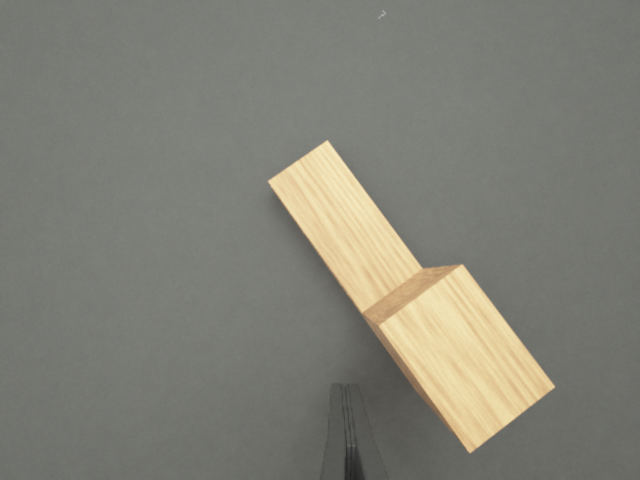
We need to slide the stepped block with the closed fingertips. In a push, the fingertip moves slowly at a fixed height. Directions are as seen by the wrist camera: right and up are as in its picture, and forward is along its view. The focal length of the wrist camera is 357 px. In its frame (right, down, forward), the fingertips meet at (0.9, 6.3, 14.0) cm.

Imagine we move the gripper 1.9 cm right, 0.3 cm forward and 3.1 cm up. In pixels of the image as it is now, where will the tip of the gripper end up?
(390, 320)

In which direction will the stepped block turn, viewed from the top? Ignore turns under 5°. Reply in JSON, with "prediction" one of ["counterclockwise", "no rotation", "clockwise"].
{"prediction": "no rotation"}

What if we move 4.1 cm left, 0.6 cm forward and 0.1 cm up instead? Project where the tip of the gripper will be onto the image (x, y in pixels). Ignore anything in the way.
(242, 391)
